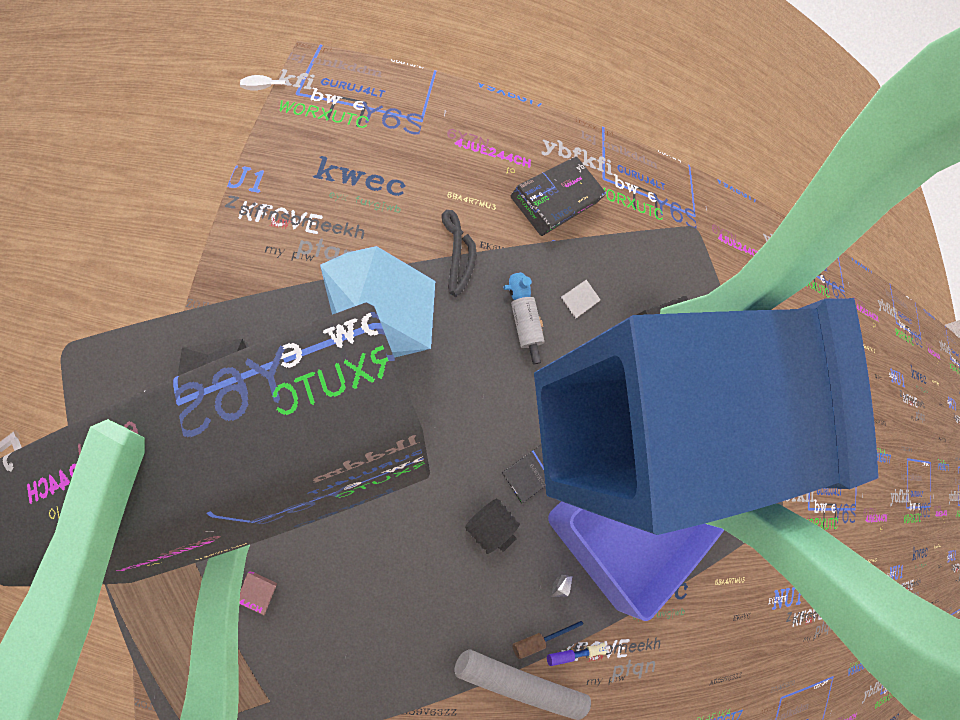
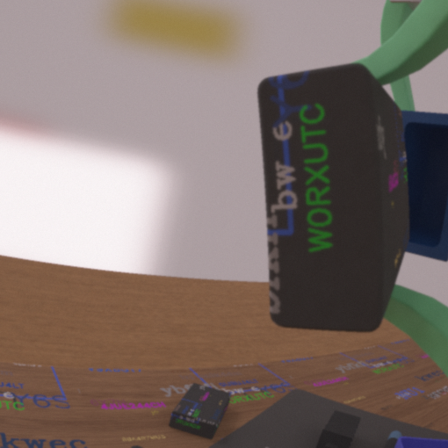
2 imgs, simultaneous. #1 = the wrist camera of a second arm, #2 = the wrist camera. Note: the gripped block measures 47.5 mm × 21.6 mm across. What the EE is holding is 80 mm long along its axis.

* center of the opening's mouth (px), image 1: (577, 431)
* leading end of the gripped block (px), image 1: (406, 406)
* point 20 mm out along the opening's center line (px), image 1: (476, 442)
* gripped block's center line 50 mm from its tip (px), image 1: (166, 497)
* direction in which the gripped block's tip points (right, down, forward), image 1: [0.91, -0.35, 0.21]
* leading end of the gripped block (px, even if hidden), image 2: (377, 177)
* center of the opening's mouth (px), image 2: (423, 184)
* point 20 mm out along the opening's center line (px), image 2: (407, 187)
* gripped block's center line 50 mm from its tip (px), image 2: (351, 189)
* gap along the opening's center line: 32 mm
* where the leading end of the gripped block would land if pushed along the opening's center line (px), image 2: (407, 174)
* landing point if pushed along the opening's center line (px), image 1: (578, 391)
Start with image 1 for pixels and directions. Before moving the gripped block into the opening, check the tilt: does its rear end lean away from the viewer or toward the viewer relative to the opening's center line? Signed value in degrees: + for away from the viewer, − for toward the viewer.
-1.5
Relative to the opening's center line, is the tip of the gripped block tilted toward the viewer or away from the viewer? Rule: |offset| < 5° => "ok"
ok
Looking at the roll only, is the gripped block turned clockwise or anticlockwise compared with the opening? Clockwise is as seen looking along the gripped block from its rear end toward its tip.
anticlockwise
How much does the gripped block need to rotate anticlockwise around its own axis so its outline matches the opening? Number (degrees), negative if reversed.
-11.8
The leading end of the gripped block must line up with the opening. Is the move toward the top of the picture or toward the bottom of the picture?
down
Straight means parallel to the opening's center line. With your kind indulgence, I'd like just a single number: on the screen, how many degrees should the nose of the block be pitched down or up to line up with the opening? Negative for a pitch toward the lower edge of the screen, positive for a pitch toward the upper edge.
-16.6°
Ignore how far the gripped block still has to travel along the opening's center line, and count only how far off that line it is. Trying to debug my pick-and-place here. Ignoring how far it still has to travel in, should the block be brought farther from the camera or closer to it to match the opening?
Farther
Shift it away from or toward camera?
Away
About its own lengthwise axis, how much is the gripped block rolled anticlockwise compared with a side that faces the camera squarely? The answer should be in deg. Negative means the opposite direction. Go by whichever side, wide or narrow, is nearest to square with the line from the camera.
15.7
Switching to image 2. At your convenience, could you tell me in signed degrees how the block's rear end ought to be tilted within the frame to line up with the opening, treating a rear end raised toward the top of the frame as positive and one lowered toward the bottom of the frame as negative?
+3.4°
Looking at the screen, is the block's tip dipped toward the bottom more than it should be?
No
